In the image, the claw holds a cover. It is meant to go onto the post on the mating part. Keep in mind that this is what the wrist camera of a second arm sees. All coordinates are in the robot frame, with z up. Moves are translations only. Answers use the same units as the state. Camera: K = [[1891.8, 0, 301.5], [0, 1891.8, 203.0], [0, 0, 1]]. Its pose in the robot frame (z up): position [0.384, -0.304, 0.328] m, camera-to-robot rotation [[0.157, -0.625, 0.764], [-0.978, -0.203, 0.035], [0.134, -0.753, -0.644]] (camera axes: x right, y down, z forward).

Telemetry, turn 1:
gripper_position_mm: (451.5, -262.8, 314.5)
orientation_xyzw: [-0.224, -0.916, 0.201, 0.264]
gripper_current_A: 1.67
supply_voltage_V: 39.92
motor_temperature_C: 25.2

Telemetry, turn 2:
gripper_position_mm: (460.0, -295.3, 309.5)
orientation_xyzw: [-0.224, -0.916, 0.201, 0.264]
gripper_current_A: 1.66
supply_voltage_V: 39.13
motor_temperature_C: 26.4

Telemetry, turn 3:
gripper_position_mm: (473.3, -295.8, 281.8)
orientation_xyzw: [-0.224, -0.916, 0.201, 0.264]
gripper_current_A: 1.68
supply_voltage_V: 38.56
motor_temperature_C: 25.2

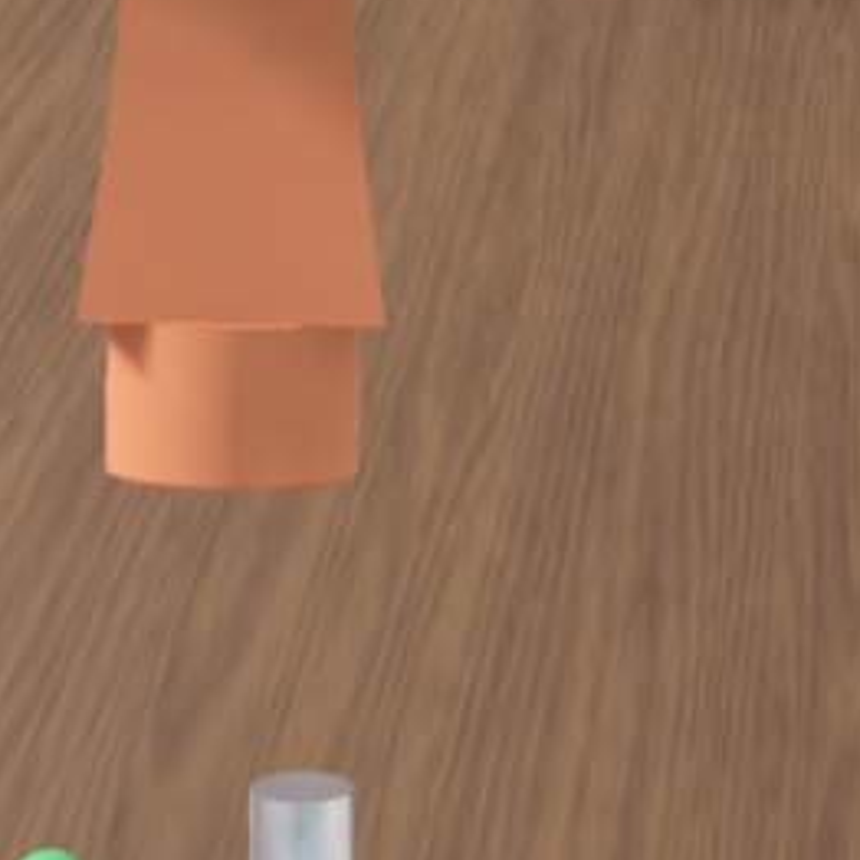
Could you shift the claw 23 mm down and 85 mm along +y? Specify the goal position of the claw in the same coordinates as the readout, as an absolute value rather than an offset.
(473.3, -210.8, 258.8)
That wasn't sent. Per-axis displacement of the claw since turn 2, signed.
(13.3, -0.5, -27.7)
